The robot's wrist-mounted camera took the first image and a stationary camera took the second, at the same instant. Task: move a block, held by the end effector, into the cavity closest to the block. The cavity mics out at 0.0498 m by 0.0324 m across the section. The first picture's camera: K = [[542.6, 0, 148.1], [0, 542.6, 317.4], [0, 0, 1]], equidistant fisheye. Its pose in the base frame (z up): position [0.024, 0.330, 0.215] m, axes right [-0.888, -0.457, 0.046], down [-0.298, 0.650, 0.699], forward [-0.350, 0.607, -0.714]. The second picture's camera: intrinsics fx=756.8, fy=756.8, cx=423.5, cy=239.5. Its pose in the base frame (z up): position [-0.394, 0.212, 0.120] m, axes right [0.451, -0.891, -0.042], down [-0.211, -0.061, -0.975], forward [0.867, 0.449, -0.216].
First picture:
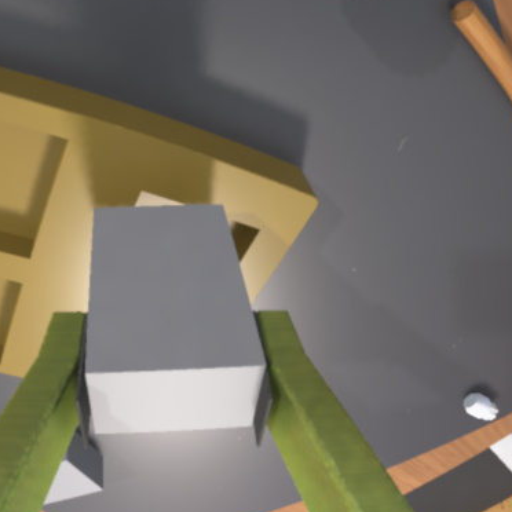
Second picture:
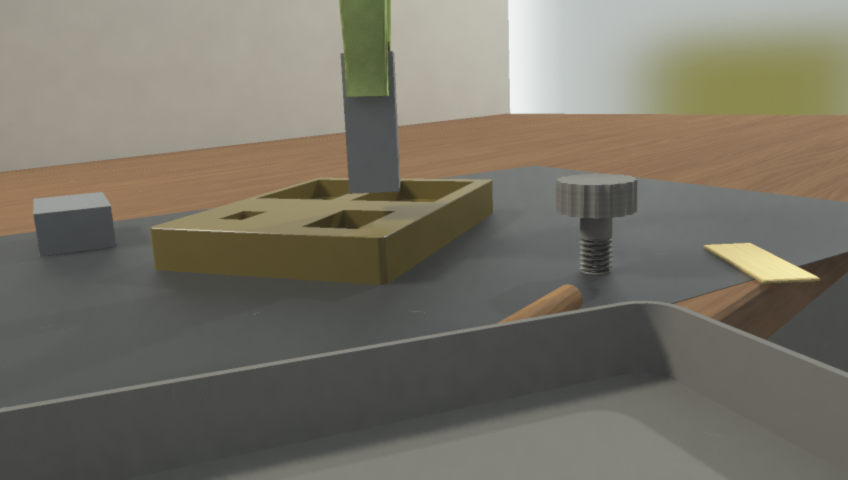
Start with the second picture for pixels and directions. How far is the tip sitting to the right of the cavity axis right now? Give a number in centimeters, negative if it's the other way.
1.53

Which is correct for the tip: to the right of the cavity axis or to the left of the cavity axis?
Right

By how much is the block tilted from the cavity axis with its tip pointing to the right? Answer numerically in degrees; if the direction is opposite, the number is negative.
0.0

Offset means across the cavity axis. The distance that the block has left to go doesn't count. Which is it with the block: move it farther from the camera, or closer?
Move it closer to the camera, 10.7 mm.

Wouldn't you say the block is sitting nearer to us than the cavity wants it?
No

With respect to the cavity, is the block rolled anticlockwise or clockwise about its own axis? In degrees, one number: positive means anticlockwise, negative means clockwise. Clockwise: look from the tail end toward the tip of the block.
21.9

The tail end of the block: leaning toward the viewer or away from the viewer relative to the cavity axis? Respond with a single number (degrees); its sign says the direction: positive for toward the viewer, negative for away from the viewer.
0.0
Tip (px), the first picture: [158, 236]
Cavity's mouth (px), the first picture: [186, 243]
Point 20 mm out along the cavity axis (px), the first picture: [191, 275]
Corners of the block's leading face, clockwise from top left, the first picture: [93, 207], [222, 203], [217, 263], [99, 268]
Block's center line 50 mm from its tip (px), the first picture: [169, 340]
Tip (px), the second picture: [376, 186]
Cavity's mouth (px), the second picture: [350, 218]
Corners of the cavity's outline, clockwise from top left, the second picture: [300, 227], [344, 209], [395, 211], [357, 229]
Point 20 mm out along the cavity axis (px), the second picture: [347, 182]
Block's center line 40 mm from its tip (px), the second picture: [372, 113]
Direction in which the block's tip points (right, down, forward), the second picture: [0.04, 0.98, 0.22]
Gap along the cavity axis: 1.52 cm
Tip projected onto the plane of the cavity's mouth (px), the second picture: [377, 213]
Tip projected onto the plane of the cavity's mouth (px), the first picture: [156, 213]

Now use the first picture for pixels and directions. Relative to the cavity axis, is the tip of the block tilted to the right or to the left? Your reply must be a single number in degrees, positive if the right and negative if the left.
0.0
